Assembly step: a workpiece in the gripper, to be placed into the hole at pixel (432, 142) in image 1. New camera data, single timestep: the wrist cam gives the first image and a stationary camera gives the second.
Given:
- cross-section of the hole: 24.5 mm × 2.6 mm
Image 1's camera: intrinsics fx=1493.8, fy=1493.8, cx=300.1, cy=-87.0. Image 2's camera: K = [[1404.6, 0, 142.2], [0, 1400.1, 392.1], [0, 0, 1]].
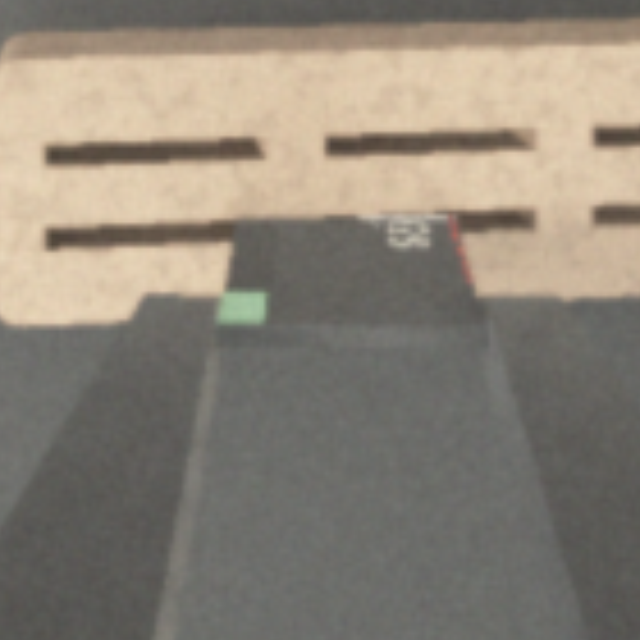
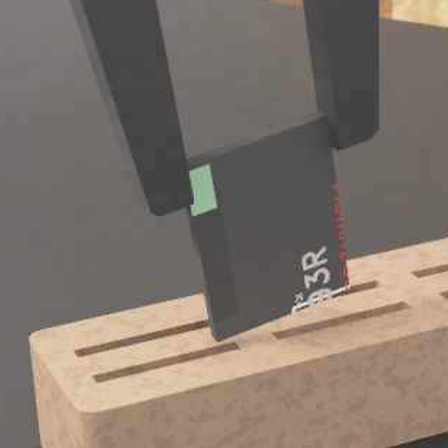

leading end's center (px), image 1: [345, 225]
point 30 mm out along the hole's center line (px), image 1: [507, 211]
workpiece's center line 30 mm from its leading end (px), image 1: [351, 329]
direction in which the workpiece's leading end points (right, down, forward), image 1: [0.01, -0.11, 0.99]
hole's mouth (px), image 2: [316, 297]
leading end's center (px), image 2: [281, 314]
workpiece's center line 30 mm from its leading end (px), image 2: [255, 149]
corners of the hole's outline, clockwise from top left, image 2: [247, 310], [377, 280], [384, 286], [254, 316]
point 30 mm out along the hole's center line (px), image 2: [317, 130]
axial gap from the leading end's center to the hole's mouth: 3.2 mm
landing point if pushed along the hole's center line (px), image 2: [281, 331]
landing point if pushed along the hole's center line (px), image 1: [340, 217]
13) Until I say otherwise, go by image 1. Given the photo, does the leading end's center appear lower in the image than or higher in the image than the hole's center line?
lower
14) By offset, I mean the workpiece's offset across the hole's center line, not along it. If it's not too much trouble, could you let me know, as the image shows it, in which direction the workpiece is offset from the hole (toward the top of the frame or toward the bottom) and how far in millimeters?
Toward the bottom of the frame, 8.2 mm
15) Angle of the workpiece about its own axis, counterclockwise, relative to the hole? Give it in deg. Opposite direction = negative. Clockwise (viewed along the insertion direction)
0.1
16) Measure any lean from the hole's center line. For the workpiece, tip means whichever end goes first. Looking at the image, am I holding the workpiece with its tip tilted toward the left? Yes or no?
No
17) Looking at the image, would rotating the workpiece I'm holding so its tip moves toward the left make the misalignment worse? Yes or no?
No
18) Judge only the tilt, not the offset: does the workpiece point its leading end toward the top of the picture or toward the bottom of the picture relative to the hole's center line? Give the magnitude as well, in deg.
up, 2.5°
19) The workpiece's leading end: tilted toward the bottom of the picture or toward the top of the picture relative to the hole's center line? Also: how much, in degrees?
up, 2.5°
